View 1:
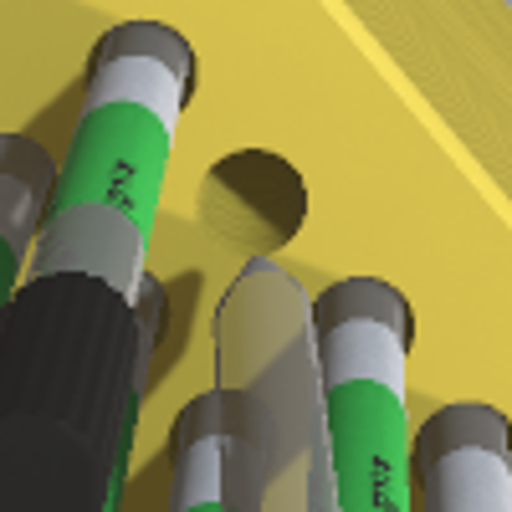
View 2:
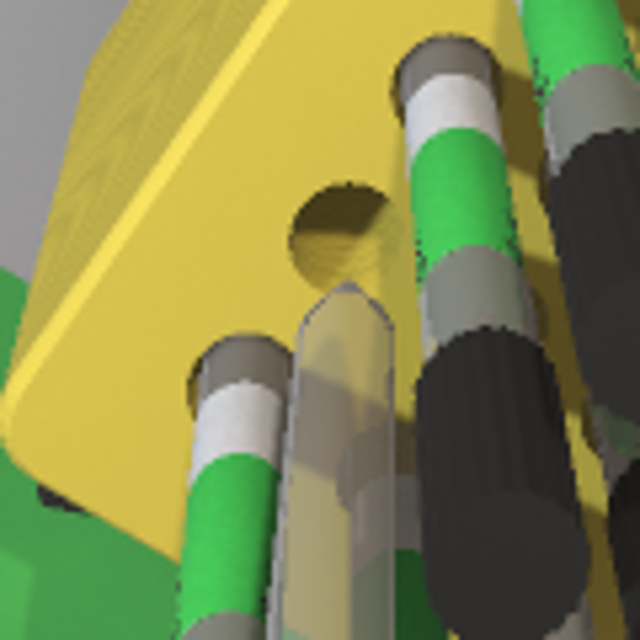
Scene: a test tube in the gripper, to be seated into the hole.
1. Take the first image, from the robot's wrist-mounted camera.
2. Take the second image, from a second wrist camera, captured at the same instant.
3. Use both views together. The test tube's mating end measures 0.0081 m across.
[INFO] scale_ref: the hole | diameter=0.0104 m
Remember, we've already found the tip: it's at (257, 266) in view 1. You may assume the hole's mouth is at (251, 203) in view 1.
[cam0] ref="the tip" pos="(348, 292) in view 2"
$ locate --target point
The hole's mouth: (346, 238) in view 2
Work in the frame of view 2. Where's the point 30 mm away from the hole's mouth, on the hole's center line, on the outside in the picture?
(350, 513)
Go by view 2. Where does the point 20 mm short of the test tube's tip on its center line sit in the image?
(340, 450)
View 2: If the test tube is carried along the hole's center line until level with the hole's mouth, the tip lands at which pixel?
(347, 225)
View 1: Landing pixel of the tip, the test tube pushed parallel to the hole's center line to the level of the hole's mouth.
(263, 207)
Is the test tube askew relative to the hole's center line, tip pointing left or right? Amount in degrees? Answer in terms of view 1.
7° left
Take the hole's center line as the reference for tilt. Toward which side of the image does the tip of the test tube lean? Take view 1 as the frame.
Left
